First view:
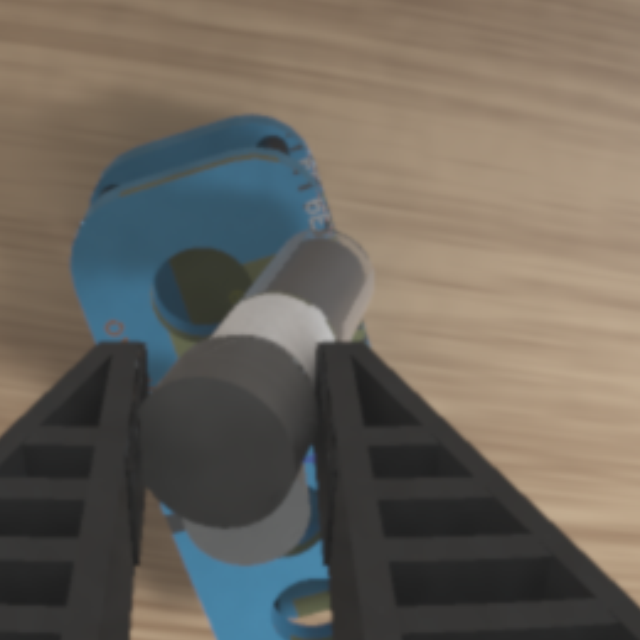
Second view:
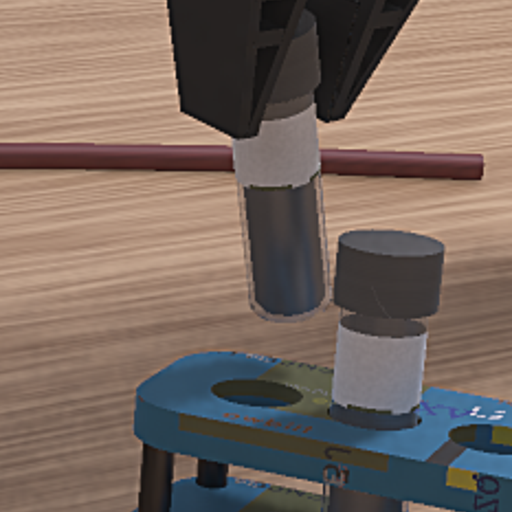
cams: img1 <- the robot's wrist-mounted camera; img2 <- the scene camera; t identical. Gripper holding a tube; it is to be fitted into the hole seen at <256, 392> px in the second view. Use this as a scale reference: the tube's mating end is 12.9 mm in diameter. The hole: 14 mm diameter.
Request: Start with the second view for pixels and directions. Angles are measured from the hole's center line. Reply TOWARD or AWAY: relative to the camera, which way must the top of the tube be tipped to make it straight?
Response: AWAY

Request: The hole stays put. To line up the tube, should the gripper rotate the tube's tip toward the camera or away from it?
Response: Rotate the tip 14° toward the camera.

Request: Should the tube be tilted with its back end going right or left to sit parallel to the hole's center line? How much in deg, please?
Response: Right, 9°

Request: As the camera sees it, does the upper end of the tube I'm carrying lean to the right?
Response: No

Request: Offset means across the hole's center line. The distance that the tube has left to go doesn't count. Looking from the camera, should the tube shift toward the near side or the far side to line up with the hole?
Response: Near side
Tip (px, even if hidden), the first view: (325, 274)
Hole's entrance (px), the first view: (202, 295)
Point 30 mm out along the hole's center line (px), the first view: (196, 392)
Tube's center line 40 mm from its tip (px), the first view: (236, 415)
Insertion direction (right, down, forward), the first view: [0.00, -0.34, 0.94]
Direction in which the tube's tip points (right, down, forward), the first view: [0.28, -0.33, 0.90]
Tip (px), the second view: (291, 305)
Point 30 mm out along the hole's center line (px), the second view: (273, 203)
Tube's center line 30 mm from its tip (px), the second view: (274, 133)
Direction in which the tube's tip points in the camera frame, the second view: [0.18, 0.88, 0.45]
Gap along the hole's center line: 10 mm
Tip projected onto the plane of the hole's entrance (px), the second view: (285, 364)
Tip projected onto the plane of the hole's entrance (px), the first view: (320, 249)

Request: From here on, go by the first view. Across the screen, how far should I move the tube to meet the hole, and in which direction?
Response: 16 mm to the left

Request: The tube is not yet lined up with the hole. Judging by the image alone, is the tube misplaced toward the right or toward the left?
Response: Toward the right
